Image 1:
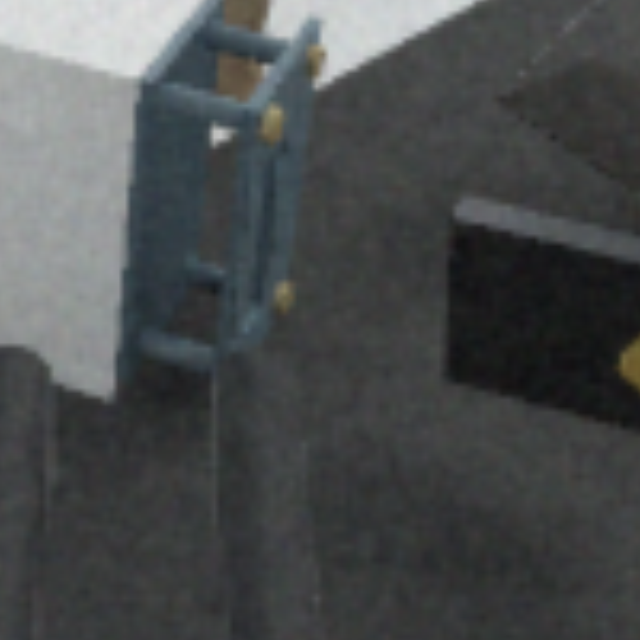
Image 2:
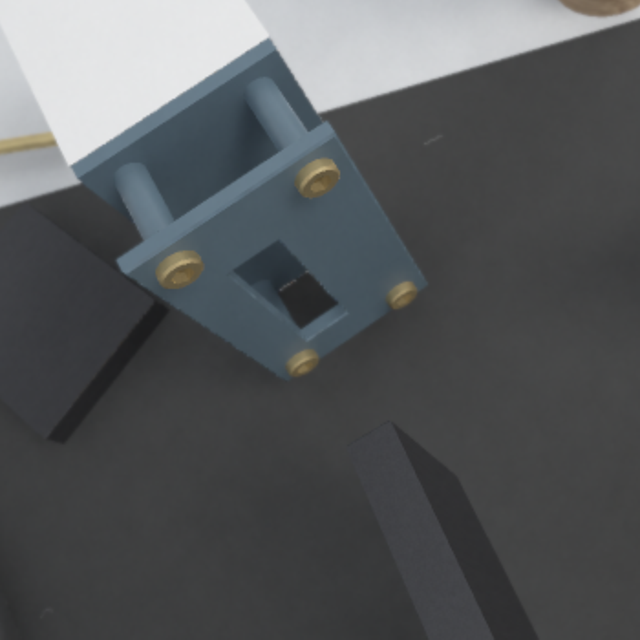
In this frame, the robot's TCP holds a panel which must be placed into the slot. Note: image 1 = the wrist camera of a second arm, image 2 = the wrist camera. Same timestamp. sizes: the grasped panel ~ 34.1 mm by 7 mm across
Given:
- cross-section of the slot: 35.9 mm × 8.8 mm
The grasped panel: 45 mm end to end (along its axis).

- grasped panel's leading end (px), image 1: (453, 289)
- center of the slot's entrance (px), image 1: (265, 237)
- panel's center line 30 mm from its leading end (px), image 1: (623, 332)
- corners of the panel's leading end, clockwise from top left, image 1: (464, 195), (455, 356), (442, 380), (451, 217)
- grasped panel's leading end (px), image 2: (407, 462)
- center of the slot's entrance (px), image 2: (294, 296)
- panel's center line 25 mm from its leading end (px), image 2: (484, 625)
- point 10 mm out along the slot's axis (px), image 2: (322, 343)
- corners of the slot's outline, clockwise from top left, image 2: (228, 274), (278, 240), (347, 313), (307, 340)
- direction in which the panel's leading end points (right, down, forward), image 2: [-0.43, -0.71, 0.56]
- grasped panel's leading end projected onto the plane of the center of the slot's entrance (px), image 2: (304, 291)
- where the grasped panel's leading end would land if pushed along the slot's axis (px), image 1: (268, 235)
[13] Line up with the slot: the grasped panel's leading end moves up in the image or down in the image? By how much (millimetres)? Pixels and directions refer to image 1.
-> down, 0.6 mm
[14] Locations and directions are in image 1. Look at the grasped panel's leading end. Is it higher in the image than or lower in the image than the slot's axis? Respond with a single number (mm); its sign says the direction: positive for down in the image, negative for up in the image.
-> -0.6
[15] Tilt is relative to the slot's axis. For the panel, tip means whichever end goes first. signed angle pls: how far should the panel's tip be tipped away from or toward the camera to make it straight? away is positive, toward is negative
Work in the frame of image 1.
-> -7.8°
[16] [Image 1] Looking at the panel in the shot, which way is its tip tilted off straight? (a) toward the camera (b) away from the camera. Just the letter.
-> b
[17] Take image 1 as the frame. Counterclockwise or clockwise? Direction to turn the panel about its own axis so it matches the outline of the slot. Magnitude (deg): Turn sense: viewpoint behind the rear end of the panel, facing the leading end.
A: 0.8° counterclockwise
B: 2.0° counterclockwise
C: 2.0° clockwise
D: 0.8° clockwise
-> C
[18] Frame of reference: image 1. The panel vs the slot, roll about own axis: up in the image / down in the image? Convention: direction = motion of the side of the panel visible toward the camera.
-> down
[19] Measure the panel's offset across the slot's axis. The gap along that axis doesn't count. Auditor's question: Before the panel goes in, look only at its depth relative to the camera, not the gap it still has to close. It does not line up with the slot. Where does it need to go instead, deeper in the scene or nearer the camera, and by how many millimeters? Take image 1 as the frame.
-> Nearer the camera, 1.7 mm
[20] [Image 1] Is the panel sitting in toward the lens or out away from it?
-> out
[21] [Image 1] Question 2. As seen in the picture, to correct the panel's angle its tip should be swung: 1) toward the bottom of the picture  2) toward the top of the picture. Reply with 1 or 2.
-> 2
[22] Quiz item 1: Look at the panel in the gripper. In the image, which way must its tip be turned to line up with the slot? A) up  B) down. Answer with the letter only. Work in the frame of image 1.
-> A
